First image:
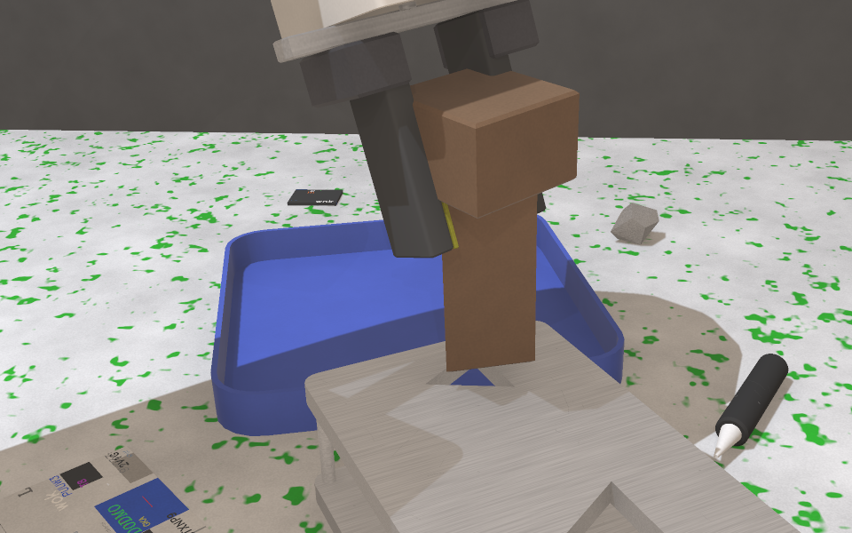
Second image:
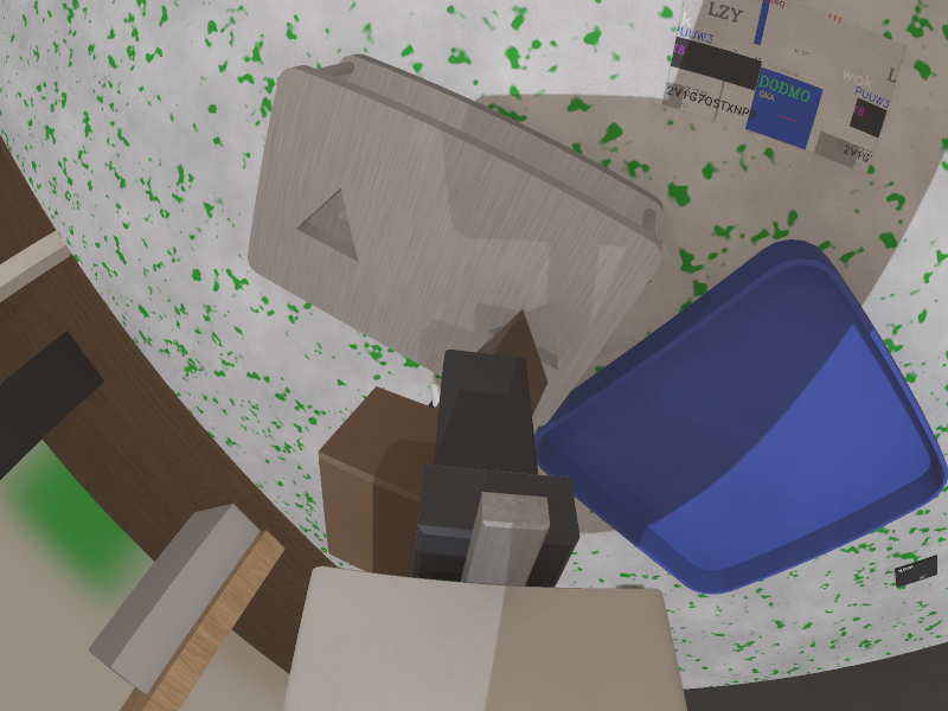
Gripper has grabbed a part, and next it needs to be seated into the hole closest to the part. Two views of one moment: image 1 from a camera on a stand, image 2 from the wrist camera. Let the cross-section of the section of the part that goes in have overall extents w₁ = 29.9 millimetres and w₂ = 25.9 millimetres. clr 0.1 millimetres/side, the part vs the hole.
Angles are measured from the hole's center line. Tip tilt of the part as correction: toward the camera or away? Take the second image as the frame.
As correction, the tip should be tilted 2.4° toward the camera.
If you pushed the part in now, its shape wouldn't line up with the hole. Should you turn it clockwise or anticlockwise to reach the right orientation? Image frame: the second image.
Turn it clockwise.
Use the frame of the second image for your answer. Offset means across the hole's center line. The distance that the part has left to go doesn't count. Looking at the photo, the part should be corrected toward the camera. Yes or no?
Yes
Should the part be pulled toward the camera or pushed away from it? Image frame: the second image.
pulled
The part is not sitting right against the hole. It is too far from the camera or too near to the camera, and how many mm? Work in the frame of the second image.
Too far from the camera, by 3 mm.
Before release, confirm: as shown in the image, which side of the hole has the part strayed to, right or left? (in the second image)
Left
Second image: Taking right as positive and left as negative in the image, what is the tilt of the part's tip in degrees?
3.2°
